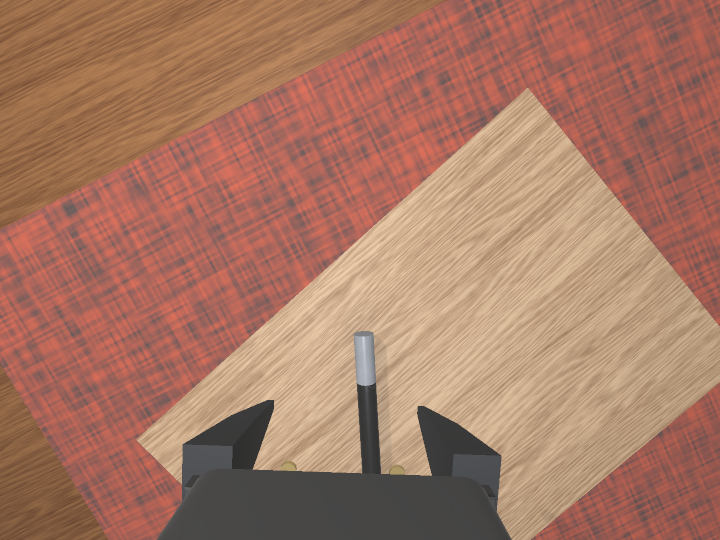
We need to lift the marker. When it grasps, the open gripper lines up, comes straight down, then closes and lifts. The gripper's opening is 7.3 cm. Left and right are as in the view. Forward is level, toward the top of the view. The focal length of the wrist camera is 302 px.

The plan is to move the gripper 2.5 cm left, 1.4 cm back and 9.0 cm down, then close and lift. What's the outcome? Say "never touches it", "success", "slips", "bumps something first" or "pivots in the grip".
bumps something first

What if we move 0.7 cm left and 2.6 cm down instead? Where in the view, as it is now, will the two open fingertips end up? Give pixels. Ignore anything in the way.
[273, 381] and [395, 386]

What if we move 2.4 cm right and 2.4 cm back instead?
[321, 448] and [462, 453]
